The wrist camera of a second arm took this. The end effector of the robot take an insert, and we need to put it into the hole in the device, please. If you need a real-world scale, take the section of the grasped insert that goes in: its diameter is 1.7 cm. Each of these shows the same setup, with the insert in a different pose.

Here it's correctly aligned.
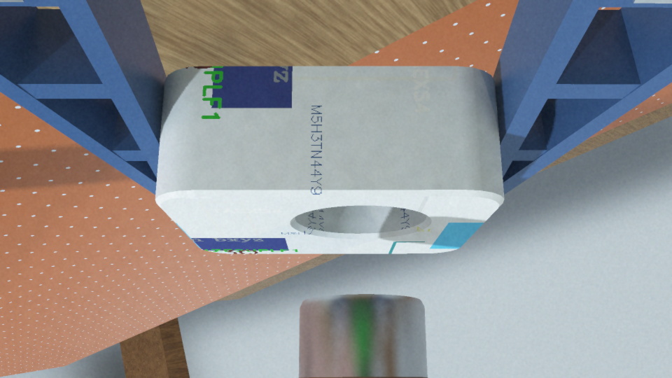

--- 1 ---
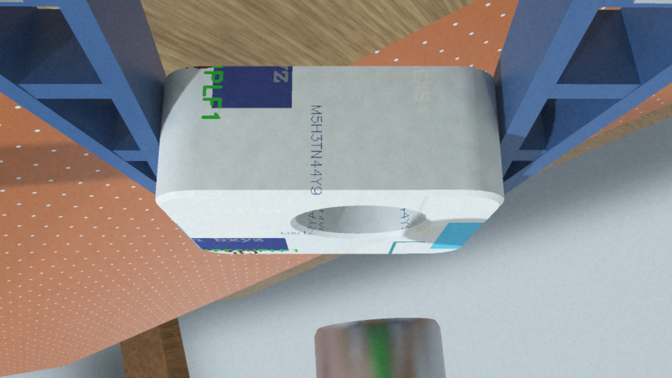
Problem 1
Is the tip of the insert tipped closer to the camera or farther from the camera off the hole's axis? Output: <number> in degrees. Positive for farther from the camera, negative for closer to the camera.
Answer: 2
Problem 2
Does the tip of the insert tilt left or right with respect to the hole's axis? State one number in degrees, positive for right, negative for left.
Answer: -4
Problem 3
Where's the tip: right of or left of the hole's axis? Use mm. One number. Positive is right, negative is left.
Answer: 2
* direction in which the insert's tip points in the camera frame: [-0.07, -0.95, 0.32]

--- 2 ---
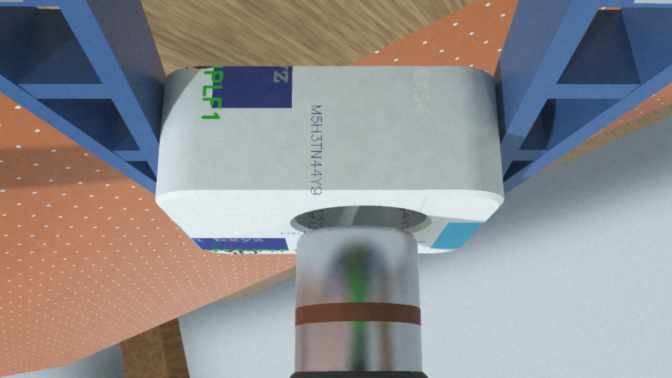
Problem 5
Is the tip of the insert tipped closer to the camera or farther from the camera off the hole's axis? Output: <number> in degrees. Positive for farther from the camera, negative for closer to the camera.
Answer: 0
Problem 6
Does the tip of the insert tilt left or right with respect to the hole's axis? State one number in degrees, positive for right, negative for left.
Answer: 0
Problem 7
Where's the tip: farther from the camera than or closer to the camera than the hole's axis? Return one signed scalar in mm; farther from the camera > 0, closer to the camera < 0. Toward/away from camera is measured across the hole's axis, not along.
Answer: 0
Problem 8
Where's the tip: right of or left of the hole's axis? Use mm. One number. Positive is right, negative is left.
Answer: -1
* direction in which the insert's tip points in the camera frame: [0.00, -0.96, 0.29]

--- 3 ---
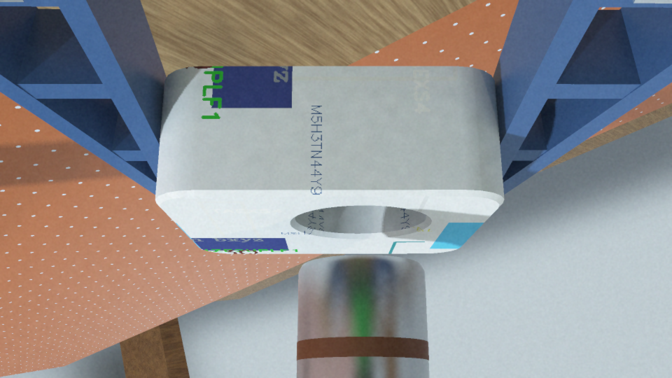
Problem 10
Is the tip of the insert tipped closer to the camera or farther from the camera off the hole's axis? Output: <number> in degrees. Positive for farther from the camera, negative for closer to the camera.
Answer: 1
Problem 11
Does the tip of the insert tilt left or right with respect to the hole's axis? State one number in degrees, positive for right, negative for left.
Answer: 0
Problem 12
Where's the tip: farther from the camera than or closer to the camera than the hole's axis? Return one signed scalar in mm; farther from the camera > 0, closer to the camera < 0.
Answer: -2
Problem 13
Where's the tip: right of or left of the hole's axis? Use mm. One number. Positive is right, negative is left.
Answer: 0
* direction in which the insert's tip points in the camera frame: [0.00, -0.95, 0.31]
